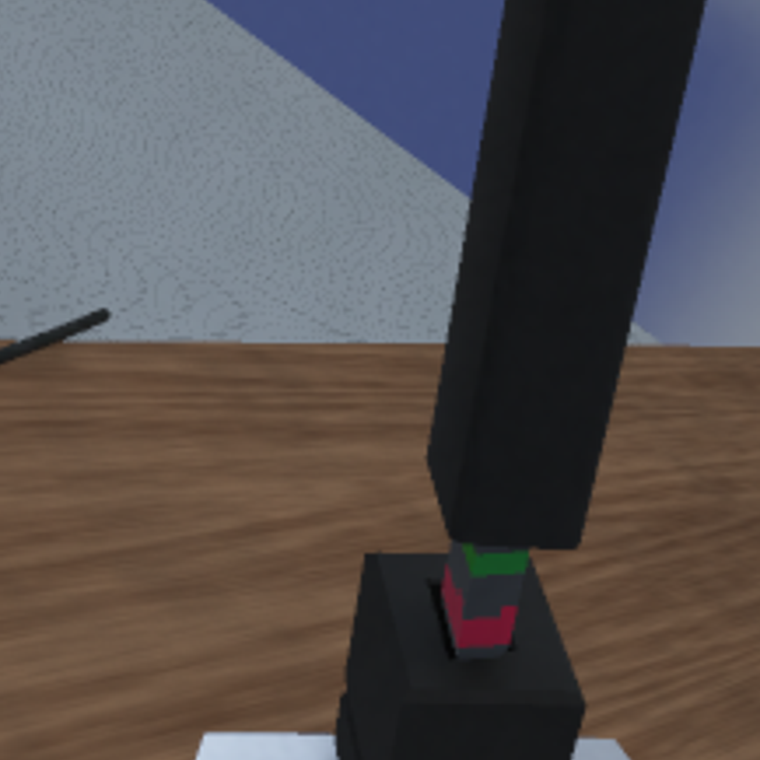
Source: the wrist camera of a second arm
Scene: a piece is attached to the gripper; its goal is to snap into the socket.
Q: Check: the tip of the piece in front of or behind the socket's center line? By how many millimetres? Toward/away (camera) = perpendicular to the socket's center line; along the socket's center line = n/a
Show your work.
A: Leading end at (472, 636), socket at (471, 618)
Gap along the axis ≈ 0.3 mm
Pushed straight in, it lands at (470, 643)
Its miss has a component of 24.3 px toward the viewer
Scale that way ≈ 14.95 px/mm
Offset = 24.3 / 14.95 = 1.6 mm
So: In front, 1.6 mm

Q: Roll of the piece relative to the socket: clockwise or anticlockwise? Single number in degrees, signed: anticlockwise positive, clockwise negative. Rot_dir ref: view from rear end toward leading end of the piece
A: -3

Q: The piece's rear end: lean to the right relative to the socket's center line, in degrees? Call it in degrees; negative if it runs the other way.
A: -1

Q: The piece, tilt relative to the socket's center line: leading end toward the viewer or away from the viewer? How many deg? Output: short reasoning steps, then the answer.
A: If it were straight, the piece would be seen about 52° from end-on
It's seen about 58° from end-on
Its rear end leans 58 - 52 = 6° away from the viewer, so its leading end points toward the viewer
So: Toward, 6°

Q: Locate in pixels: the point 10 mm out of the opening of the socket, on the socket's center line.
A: (517, 410)

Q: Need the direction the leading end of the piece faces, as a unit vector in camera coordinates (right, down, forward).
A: [-0.04, 0.85, 0.52]
